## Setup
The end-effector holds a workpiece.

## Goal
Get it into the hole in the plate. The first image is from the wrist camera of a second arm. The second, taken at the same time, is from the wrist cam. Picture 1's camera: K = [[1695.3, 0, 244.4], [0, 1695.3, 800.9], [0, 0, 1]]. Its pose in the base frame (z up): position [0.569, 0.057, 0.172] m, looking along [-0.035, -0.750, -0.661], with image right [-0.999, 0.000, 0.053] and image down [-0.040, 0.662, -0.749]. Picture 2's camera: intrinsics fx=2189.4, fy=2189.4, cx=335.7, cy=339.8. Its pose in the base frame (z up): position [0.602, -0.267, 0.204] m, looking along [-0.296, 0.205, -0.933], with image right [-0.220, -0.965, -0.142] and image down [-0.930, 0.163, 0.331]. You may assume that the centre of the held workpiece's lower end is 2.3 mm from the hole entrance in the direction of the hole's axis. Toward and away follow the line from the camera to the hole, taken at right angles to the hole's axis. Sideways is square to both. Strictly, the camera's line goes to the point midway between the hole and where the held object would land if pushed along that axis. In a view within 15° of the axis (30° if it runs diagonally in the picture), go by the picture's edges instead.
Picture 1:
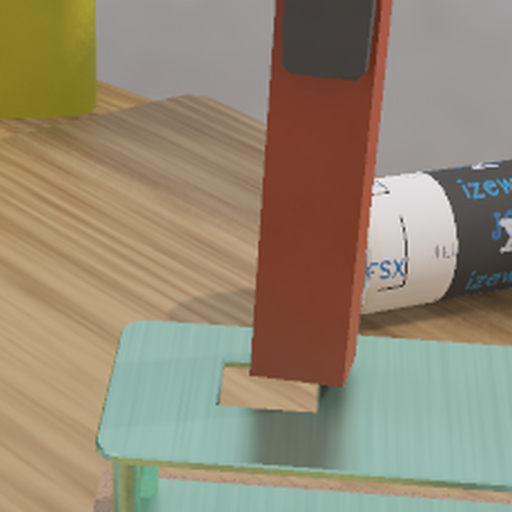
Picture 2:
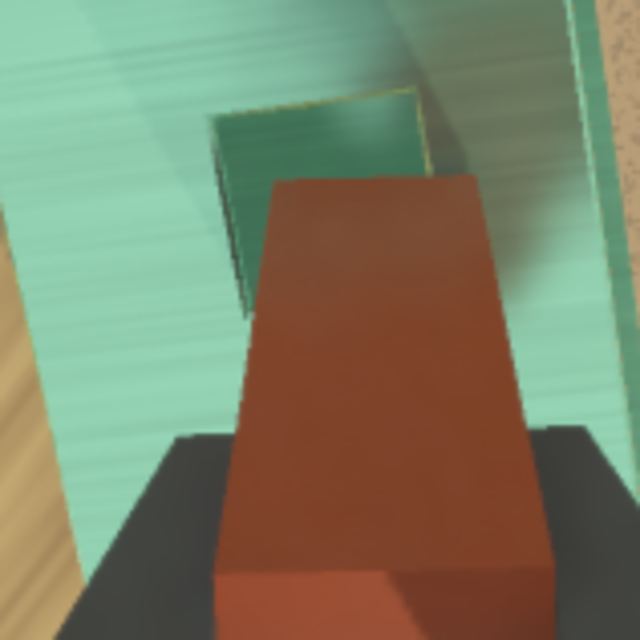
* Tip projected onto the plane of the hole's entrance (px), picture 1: x=302, y=377
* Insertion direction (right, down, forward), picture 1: [-0.05, 0.75, 0.66]
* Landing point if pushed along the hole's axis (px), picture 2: x=380, y=266
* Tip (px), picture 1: x=303, y=366
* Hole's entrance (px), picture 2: x=328, y=206
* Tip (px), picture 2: x=377, y=274
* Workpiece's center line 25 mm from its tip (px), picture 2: x=379, y=370
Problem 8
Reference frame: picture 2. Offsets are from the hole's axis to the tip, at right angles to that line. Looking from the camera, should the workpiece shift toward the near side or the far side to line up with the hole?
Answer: Near side
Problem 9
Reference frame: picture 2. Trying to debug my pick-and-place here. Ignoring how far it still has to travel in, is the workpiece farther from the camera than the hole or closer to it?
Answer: Farther
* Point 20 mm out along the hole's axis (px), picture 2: x=291, y=276
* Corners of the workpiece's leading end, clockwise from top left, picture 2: x=273, y=179, x=476, y=174, x=477, y=366, x=281, y=370
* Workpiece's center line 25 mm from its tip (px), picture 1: x=315, y=229
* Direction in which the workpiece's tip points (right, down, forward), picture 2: [0.01, -0.32, 0.95]
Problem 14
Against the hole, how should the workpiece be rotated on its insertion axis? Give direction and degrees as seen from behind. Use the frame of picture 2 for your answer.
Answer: Anticlockwise 8°
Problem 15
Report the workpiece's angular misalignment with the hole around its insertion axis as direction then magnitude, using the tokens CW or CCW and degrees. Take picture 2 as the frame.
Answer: CW 8
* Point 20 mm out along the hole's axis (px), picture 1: x=277, y=281
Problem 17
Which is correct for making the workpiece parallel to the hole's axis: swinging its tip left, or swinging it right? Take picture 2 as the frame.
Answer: Right
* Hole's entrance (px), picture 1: x=269, y=384
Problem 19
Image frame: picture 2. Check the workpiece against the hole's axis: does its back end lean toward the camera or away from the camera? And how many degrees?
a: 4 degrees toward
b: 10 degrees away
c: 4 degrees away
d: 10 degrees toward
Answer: a
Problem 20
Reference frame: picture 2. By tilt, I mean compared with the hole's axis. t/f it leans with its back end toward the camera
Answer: true
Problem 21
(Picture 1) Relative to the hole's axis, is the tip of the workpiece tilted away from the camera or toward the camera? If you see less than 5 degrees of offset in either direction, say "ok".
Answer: Toward
